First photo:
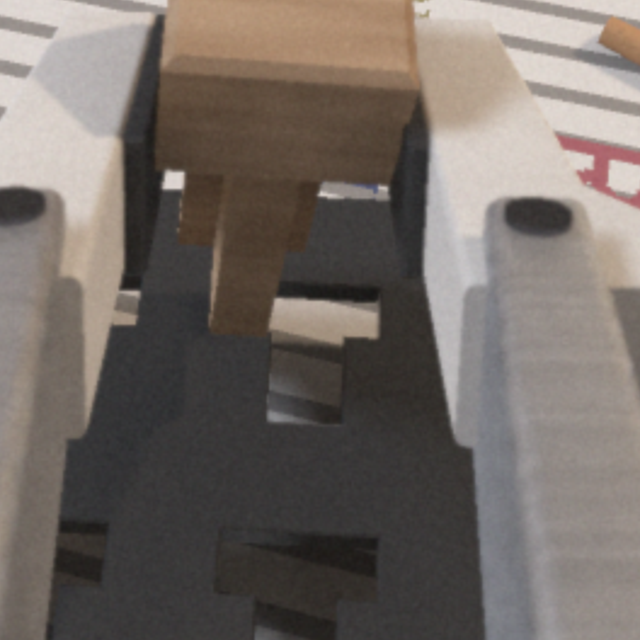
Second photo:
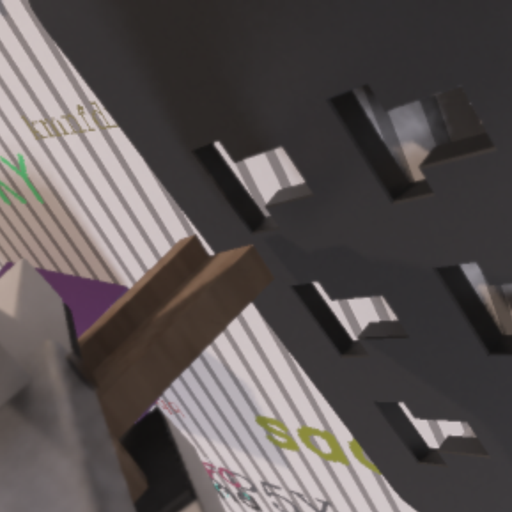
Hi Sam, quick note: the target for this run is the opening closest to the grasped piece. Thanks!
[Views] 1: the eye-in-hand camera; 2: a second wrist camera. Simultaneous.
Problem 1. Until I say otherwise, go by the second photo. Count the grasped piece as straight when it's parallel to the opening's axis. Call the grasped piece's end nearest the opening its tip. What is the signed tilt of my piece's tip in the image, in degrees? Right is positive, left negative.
5°
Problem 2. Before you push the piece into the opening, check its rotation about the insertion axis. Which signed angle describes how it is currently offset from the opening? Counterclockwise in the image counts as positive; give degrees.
+2°
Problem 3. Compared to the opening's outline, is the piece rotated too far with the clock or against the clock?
against
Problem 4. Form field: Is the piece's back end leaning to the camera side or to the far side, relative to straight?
The back end leans 3° to the camera side.
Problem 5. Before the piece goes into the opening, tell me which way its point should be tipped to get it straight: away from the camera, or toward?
Toward
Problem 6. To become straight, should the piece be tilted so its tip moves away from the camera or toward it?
It should be tilted so its tip moves toward the camera.
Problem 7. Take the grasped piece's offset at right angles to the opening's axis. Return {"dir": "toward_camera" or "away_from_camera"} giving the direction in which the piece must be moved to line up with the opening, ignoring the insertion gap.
{"dir": "toward_camera"}
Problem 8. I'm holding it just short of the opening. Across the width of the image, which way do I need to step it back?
To the left.
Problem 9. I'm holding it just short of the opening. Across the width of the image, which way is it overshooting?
To the right.
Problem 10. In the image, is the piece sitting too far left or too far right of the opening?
Right
